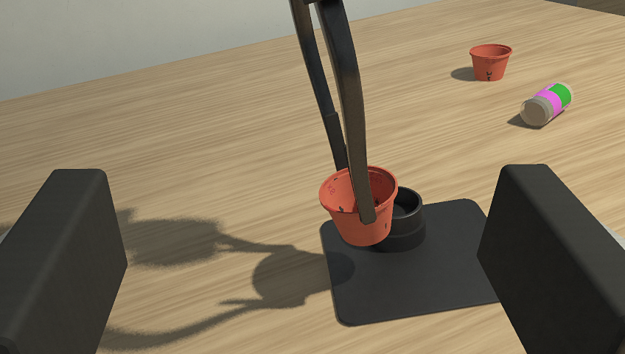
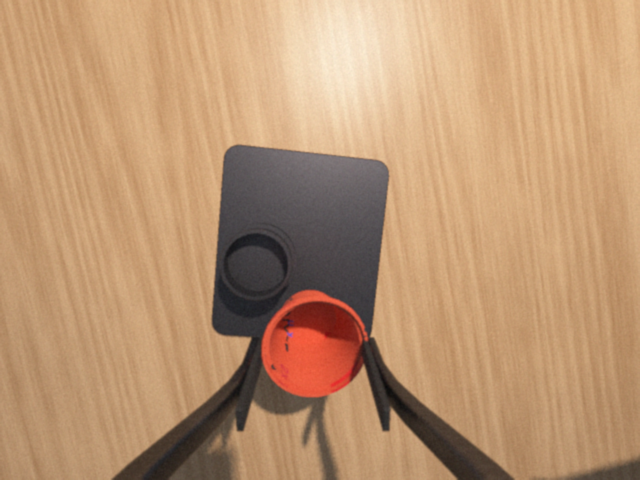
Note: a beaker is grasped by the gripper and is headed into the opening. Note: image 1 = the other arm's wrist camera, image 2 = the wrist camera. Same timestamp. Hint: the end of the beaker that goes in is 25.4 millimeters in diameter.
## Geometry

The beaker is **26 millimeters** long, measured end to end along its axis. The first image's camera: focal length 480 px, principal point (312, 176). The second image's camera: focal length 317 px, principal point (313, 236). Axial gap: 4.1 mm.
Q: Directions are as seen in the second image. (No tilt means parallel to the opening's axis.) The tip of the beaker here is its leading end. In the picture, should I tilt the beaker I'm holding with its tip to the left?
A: No

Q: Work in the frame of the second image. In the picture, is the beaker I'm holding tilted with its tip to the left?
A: Yes

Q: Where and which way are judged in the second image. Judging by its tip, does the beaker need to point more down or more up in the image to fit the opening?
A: down

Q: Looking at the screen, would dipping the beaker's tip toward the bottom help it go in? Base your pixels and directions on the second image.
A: Yes

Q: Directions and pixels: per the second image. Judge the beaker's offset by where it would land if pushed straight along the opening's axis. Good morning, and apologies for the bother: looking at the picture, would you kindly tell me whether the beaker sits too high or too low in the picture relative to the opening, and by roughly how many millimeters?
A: Too low, by 22.9 mm
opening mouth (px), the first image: (393, 201)
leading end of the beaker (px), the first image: (365, 228)
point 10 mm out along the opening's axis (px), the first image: (392, 186)
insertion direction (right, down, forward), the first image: [0.12, 0.84, 0.52]
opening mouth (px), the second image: (256, 265)
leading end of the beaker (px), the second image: (309, 318)
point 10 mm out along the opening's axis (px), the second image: (253, 269)
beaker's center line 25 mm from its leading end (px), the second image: (315, 347)
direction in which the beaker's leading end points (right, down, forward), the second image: [-0.10, -0.17, 0.98]
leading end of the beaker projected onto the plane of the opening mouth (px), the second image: (308, 315)
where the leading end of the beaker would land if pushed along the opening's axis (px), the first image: (365, 234)

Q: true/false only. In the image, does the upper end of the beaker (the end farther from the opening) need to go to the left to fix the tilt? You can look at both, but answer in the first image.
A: false
